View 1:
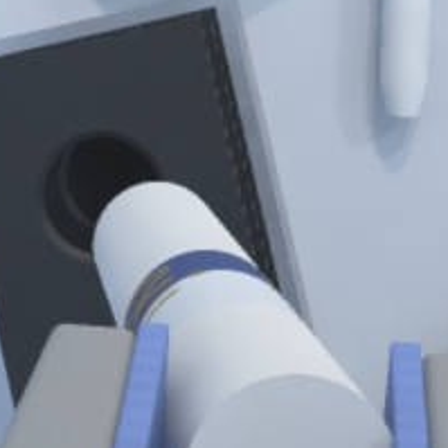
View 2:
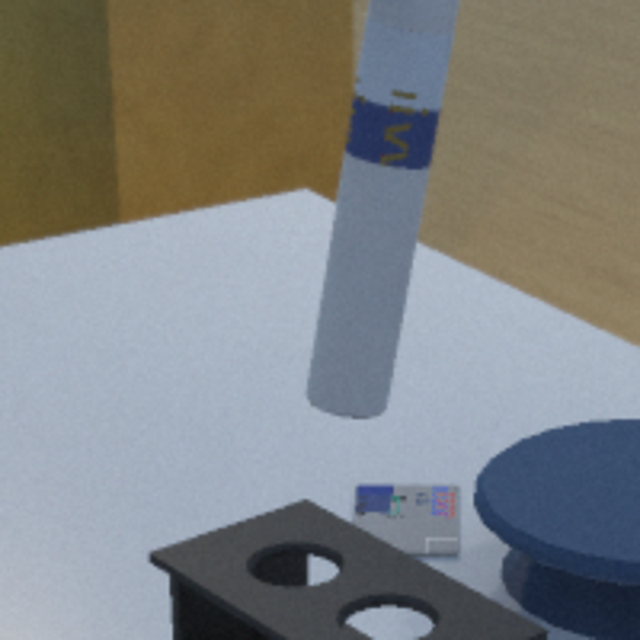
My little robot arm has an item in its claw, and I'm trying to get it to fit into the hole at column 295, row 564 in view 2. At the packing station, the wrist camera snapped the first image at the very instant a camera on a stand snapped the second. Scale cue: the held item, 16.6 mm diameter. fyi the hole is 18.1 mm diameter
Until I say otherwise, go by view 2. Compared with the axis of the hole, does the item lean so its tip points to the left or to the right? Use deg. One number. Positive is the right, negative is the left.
-10
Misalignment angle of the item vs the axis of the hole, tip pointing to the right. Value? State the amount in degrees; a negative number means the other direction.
-10
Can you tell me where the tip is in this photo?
(345, 405)
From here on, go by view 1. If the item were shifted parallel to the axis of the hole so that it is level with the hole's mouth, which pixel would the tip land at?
(174, 206)
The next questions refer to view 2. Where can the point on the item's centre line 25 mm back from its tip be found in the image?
(365, 286)
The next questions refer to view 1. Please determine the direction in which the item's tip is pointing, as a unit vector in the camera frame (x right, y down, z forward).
[-0.14, 0.00, 0.99]
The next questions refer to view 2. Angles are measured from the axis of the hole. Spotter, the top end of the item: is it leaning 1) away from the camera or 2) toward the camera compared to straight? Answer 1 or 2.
1
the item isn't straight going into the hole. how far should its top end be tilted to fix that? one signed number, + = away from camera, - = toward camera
-4°
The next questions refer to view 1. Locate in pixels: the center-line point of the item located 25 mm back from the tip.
(176, 280)
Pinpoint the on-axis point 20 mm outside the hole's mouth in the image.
(84, 216)
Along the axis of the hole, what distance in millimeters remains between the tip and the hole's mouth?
33.9 mm
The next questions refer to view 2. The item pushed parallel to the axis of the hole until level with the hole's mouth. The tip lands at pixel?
(348, 555)
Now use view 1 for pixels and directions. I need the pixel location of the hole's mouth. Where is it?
(101, 196)
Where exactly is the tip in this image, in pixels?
(155, 243)
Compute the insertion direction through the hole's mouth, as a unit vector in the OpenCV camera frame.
[0.04, 0.01, 1.00]
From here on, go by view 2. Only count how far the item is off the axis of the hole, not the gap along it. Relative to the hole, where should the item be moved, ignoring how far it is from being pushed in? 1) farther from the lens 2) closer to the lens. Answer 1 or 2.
2
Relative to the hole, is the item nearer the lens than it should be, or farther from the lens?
Farther
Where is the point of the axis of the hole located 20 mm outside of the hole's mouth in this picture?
(292, 476)
